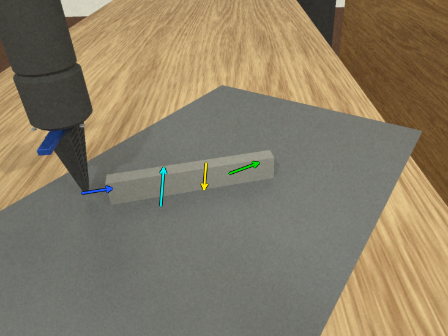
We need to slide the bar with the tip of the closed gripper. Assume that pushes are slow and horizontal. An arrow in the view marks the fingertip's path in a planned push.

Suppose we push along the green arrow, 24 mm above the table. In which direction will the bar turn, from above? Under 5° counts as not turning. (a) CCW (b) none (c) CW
b
